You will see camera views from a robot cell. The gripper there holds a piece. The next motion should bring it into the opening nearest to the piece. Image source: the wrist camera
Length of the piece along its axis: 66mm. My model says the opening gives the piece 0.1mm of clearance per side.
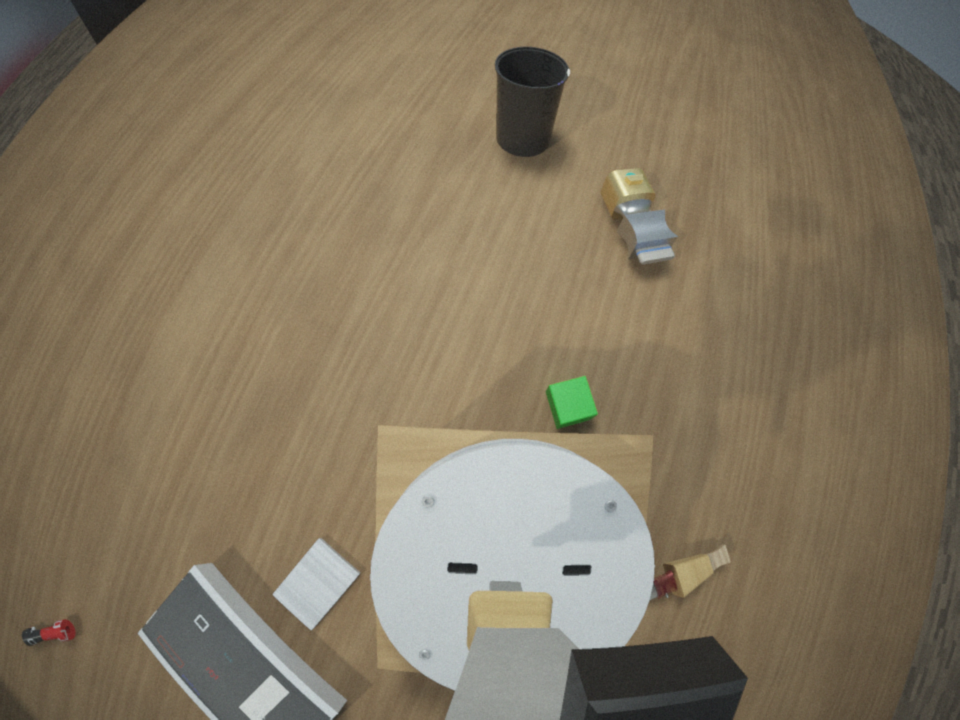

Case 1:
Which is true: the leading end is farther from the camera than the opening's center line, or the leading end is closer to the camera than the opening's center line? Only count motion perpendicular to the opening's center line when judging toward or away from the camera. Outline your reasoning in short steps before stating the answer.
Leading end at (505, 585), opening at (462, 568)
Gap along the axis ≈ 21.4 mm
Pushed straight in, it lands at (501, 562)
Its miss has a component of 5.0 px closer to the camera
Scale that way ≈ 2.52 px/mm
Offset = 5.0 / 2.52 = 2.0 mm
=> closer
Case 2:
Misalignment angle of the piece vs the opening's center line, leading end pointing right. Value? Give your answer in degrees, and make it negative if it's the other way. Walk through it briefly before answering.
Leading end at (505, 585)
20 mm back along its center line: (508, 613)
If it were straight, that would be at (509, 613)
The difference has a component of 1.1 px left
At about 3.63 px/mm, that's 1.1 / 3.63 = 0.3 mm
Its rear end leans asin(0.3 / 20) = 1° that way, so its leading end points right
=> 1
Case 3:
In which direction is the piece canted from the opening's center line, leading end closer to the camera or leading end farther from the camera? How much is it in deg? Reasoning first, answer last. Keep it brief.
If it were straight, the piece would be seen about 24° from end-on
It's seen about 23° from end-on
Its rear end leans 24 - 23 = 1° closer to the camera, so its leading end points farther from the camera
=> farther, 1°
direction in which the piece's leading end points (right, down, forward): [0.01, 0.07, 1.00]
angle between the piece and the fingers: 4°
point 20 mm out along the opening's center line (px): (460, 590)
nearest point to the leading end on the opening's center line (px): (460, 592)
